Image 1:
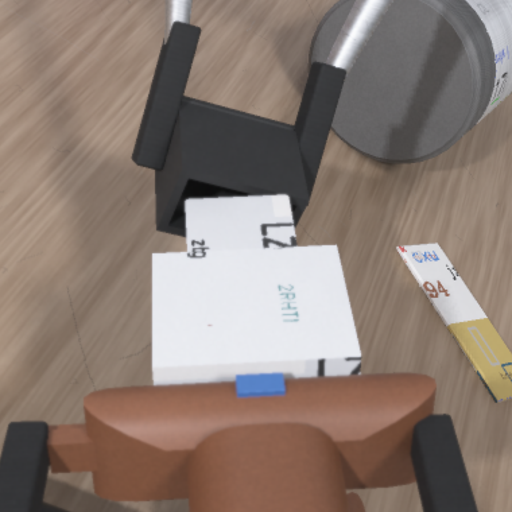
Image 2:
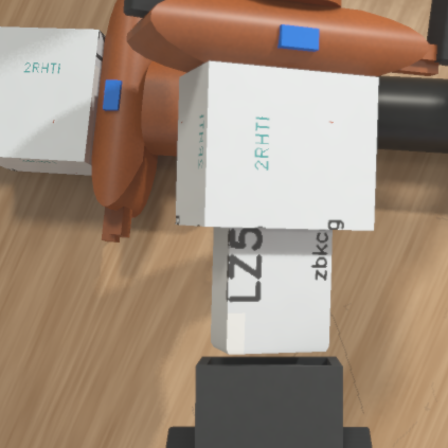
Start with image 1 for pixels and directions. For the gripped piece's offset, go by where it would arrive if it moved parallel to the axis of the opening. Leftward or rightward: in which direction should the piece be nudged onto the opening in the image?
Leftward
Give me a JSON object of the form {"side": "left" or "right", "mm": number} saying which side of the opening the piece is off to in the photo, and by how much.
{"side": "right", "mm": 1}
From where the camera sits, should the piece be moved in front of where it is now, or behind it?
behind
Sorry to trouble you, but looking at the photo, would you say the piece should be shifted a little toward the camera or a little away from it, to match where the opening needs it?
away
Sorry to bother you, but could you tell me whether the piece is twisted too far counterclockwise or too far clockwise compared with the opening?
Counterclockwise
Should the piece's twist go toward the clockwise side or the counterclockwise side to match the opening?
clockwise
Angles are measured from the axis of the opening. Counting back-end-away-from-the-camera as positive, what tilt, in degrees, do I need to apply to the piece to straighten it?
3 degrees
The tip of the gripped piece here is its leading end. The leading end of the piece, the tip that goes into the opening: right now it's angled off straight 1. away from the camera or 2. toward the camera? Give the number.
1
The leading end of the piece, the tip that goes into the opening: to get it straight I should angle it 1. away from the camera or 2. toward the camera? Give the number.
2
